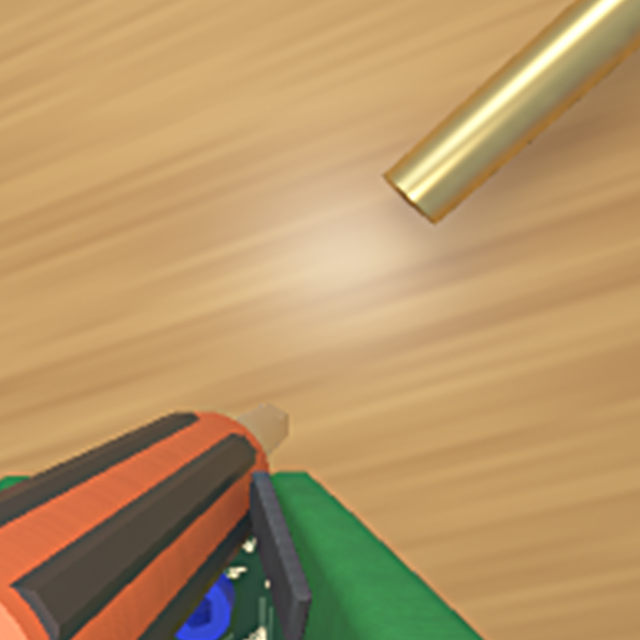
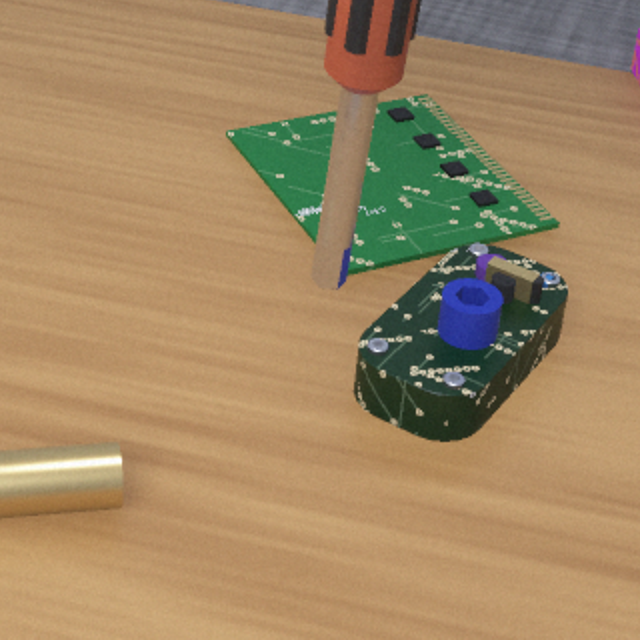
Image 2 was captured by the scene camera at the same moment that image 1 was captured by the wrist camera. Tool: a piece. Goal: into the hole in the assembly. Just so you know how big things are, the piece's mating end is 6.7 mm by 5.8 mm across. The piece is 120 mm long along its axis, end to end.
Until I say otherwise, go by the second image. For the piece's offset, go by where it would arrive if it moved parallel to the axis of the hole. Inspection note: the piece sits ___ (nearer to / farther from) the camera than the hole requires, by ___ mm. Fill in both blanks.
Nearer to, 27.8 mm
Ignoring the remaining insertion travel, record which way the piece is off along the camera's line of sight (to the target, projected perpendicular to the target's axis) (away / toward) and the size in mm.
Toward, 27.8 mm
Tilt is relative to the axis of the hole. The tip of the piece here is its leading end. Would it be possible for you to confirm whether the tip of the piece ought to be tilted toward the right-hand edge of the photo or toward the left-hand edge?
It ought to be tilted toward the right-hand edge.
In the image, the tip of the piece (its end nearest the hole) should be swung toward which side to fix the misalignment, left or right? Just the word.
right
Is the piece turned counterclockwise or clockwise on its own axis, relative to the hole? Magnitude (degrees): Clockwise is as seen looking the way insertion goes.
1.8° counterclockwise
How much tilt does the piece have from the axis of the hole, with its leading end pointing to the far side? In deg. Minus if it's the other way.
+3.7
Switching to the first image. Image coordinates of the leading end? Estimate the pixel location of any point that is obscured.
(269, 423)
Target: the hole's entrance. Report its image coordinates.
(193, 609)
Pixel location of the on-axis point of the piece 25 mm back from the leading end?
(240, 445)
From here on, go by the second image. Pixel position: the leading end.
(328, 280)
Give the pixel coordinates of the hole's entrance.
(472, 296)
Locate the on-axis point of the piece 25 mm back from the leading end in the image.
(346, 173)
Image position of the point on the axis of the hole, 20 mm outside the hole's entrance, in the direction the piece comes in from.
(485, 215)
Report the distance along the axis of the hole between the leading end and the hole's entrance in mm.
18.9 mm
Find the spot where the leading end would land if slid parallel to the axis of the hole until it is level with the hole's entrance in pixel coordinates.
(320, 360)
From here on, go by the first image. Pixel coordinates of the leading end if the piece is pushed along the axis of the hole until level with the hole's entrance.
(276, 406)
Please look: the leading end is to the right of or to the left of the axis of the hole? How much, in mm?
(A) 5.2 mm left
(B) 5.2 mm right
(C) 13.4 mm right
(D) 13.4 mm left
C
